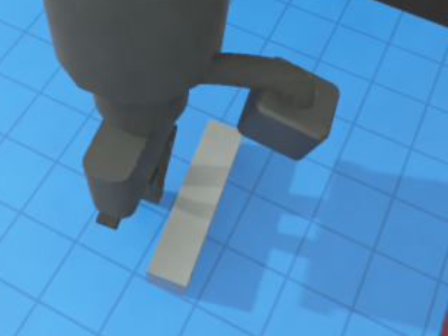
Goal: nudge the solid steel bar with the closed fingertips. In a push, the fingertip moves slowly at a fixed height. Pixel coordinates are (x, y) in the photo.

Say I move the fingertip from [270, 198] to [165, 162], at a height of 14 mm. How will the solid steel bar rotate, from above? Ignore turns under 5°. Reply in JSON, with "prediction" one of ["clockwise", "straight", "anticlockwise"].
{"prediction": "anticlockwise"}
